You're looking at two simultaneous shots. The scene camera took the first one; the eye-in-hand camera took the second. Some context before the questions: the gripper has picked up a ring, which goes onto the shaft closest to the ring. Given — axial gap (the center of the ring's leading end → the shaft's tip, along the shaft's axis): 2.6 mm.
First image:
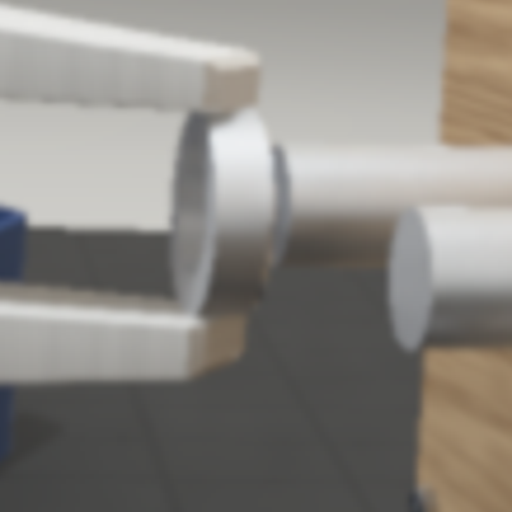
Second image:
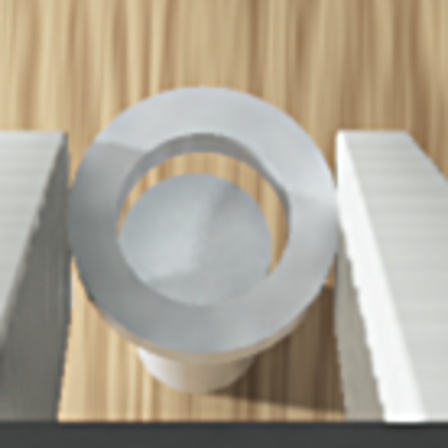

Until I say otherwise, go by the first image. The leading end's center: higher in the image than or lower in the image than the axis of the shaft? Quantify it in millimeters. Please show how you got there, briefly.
Leading end at [249, 211], shaft at [274, 204]
Gap along the axis ≈ 2.6 mm
Pushed straight on, it lands at [275, 211]
Its miss has a component of 6.7 px down in the image
Scale that way ≈ 10.73 px/mm
Offset = 6.7 / 10.73 = 0.6 mm
Answer: Lower, 0.6 mm

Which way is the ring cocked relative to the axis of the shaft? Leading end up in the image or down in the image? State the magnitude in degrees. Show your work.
Leading end at [249, 211]
10 mm back along its center line: [146, 211]
If it were straight, that would be at [147, 210]
The difference has a component of 0.8 px down in the image
At about 10.89 px/mm, that's 0.8 / 10.89 = 0.1 mm
Its back end leans asin(0.1 / 10) = 1° that way, so its leading end points up in the image
Answer: Up, 1°

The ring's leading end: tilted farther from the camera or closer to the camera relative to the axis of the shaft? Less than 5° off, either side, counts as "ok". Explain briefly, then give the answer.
If it were straight, the ring would be seen about 75° from end-on
It's seen about 76° from end-on
Its back end leans 76 - 75 = 1° farther from the camera, so its leading end points closer to the camera
Answer: ok
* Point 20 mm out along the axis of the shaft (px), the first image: [68, 202]
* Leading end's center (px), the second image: [202, 234]
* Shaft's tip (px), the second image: [195, 247]
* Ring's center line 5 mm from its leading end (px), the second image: [203, 219]
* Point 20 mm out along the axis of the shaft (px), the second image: [192, 177]
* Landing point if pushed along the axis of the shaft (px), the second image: [202, 242]

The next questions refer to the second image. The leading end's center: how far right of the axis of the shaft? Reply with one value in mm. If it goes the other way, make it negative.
0.6
